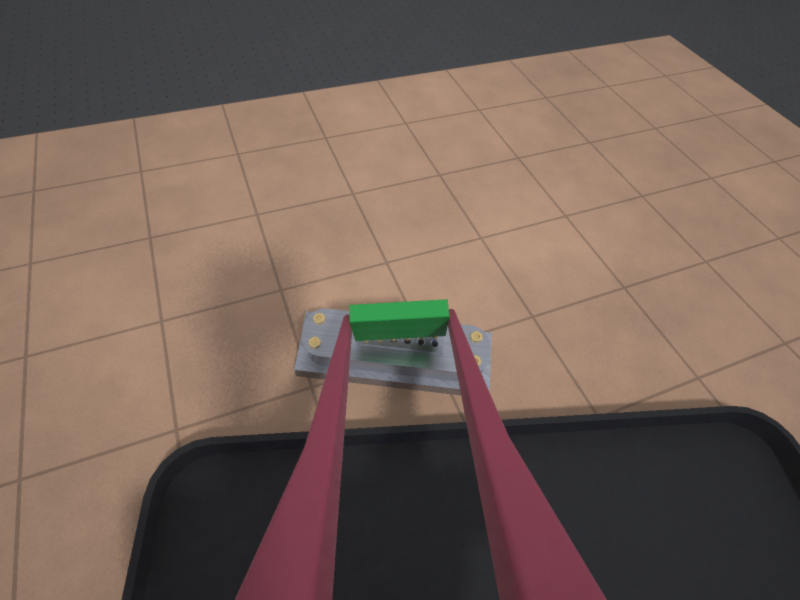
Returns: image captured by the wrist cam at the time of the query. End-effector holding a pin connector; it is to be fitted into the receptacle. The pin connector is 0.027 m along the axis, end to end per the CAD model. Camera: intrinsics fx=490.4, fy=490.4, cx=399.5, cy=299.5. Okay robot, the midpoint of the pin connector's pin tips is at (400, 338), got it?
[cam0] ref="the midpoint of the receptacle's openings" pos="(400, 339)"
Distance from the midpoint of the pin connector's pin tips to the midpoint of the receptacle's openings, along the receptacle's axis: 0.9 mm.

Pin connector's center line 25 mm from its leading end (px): (399, 313)
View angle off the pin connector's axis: 19°
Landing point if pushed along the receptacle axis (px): (400, 339)
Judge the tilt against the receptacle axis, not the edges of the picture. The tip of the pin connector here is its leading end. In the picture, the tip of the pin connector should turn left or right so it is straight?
left
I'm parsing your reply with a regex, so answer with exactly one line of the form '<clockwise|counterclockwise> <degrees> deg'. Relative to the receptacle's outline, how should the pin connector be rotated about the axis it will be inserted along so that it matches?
clockwise 9 deg
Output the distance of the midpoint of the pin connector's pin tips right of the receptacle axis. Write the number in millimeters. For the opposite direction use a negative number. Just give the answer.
0
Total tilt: 3°
